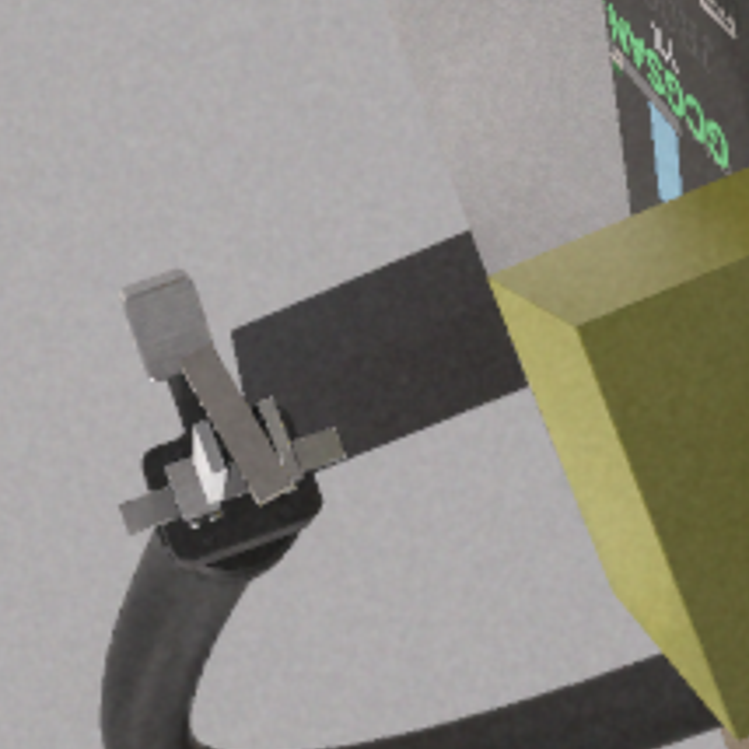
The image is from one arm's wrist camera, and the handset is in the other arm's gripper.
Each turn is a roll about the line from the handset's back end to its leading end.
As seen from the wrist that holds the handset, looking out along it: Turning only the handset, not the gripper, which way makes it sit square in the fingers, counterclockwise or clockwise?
Counterclockwise
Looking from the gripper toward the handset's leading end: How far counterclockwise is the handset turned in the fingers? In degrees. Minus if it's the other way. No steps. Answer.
-10
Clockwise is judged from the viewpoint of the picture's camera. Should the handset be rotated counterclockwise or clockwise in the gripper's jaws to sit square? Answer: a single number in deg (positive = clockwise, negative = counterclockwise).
10
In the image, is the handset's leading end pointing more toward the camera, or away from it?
Toward
